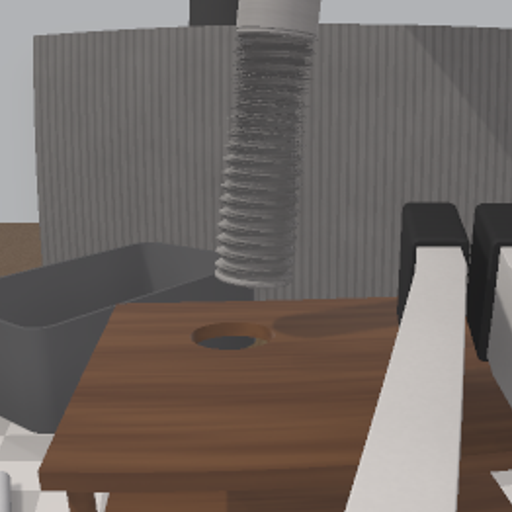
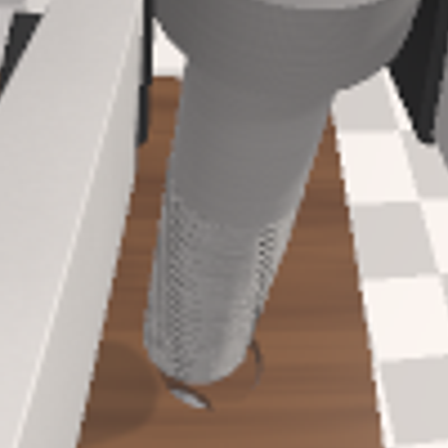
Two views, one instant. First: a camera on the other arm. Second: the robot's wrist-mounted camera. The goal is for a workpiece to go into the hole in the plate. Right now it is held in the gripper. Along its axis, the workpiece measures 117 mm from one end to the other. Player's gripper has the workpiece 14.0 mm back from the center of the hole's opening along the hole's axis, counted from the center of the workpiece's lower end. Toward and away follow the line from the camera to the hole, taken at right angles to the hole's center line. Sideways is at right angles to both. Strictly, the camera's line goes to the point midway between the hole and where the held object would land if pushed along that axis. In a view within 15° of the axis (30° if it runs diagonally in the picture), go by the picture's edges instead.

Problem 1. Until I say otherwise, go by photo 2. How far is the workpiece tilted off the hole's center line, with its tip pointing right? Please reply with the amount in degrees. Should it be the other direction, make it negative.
5
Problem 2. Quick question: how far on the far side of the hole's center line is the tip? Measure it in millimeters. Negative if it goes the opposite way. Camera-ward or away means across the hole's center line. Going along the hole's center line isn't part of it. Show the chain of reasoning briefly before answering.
Photo 2: tip at [196, 336], hole at [209, 359]
Photo 1: tip at [253, 279], hole at [232, 335]
Let g be the gap along the axis, d the offset away from photo 2's camera, and s the offset to the right in photo 2
s ≈ -4.2 mm
In photo 2 it looks 2.6 mm out along the axis: 0.44 g + 0.9 d + 0.02 s = 2.6
In photo 1 it looks 13.6 mm out along the axis: 0.94 g - 0.29 d + 0.16 s = 13.6
Solving: g = 14.0 mm, d = -3.9 mm
Final answer: -3.9
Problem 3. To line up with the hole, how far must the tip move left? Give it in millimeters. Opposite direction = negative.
-4.2
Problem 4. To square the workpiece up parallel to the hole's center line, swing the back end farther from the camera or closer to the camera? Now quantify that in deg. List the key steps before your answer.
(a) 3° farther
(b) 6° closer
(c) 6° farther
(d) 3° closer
If it were straight, the workpiece would be seen about 27° from end-on
It's seen about 24° from end-on
Its back end leans 27 - 24 = 3° closer to the camera, so its tip points farther from the camera
Final answer: a
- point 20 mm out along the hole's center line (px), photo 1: [230, 256]
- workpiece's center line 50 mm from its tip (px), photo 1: [272, 73]
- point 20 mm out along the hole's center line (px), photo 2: [232, 316]
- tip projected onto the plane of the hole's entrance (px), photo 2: [181, 365]
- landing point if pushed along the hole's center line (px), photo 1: [254, 332]
